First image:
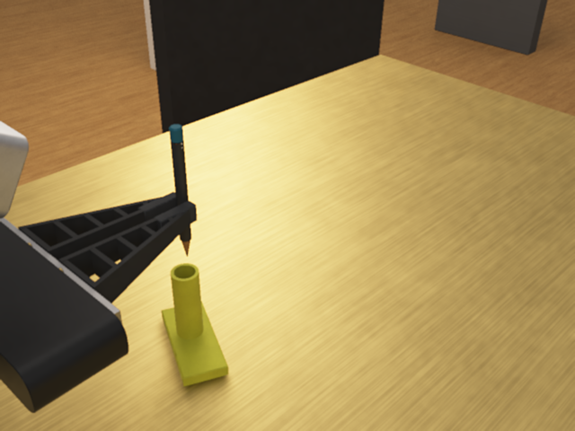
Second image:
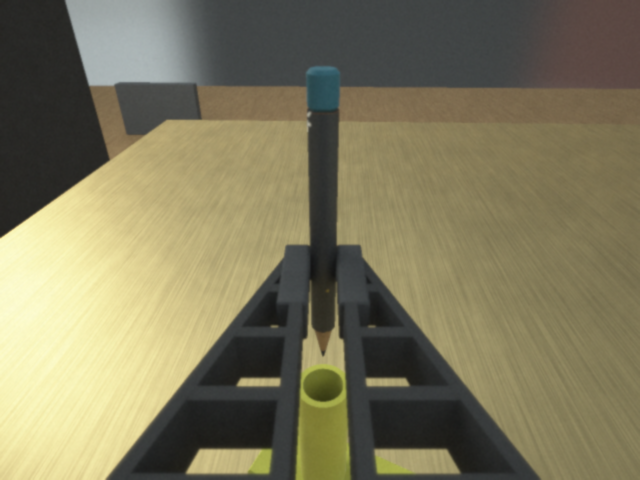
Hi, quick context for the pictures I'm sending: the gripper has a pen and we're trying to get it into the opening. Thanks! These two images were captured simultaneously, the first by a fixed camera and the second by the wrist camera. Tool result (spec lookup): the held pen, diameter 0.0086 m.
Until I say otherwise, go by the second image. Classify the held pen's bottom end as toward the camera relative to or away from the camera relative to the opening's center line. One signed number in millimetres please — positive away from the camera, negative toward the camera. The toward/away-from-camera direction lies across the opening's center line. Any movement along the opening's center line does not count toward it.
3
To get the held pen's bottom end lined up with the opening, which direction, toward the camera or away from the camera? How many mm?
toward, 3 mm
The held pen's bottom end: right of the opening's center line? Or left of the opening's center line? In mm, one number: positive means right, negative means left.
0
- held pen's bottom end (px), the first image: [187, 256]
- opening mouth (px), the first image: [184, 271]
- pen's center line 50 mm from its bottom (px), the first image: [182, 196]
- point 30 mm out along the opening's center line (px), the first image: [181, 237]
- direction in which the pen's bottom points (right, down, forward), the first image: [-0.02, 0.83, 0.55]
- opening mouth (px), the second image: [323, 384]
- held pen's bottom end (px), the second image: [323, 355]
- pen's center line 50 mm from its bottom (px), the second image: [323, 242]
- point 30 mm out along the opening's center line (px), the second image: [323, 326]
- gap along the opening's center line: 12 mm
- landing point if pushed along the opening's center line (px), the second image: [323, 377]
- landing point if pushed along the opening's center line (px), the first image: [188, 269]
